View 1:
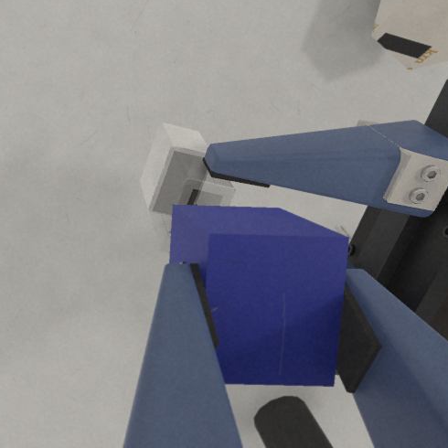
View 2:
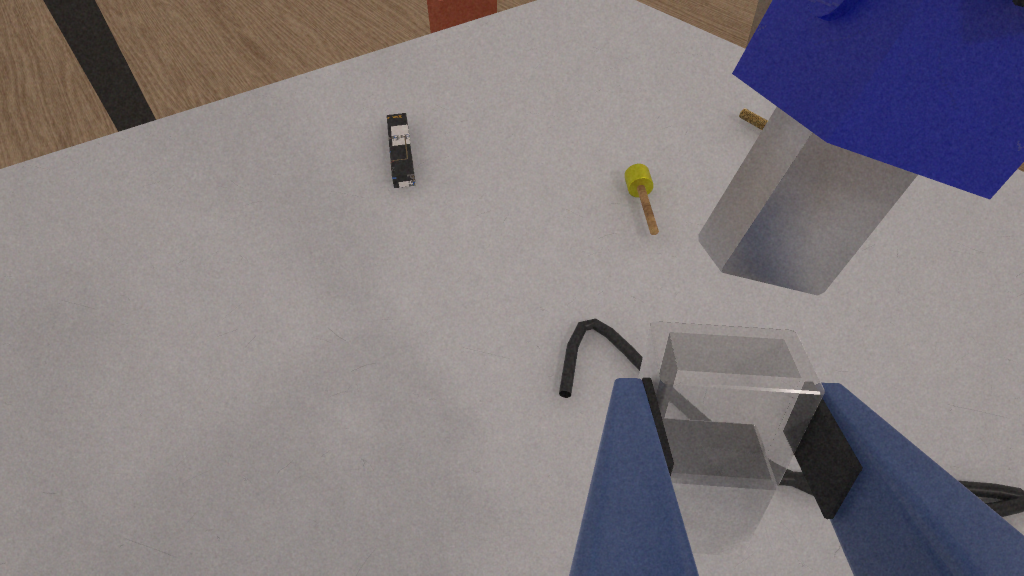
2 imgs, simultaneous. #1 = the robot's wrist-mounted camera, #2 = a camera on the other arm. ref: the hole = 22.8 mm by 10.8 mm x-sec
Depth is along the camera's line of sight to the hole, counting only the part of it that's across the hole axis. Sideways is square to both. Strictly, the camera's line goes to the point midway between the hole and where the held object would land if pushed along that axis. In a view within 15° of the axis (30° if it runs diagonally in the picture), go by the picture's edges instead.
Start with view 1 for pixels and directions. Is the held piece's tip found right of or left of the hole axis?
left
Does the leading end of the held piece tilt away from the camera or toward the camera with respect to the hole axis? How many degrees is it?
away, 16°
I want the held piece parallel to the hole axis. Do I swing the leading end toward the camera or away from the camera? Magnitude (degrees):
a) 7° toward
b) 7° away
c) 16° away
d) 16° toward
d
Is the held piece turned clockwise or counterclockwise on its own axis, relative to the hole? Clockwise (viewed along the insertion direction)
counterclockwise
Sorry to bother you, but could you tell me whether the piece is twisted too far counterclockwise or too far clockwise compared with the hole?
Counterclockwise
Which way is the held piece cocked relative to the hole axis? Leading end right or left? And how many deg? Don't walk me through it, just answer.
left, 8°
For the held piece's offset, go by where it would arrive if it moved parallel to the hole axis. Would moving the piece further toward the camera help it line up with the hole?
No
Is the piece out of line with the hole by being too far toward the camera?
Yes
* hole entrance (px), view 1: (196, 220)
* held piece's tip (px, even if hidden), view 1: (196, 241)
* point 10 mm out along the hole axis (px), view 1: (203, 235)
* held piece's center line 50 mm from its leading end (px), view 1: (252, 292)
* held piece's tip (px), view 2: (757, 268)
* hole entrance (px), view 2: (732, 354)
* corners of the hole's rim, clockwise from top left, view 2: (669, 331), (784, 339), (801, 378), (677, 370)
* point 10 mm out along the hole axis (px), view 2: (746, 314)
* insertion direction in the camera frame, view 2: [-0.03, 0.80, 0.60]
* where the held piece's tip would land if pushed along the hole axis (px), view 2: (733, 338)
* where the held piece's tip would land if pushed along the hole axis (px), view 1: (185, 215)
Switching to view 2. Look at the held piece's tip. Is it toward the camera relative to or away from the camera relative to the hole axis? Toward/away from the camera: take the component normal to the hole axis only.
away
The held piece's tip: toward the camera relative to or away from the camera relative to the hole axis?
away
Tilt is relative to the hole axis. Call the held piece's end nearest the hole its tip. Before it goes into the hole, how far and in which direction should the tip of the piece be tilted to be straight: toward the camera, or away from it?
11° away from the camera
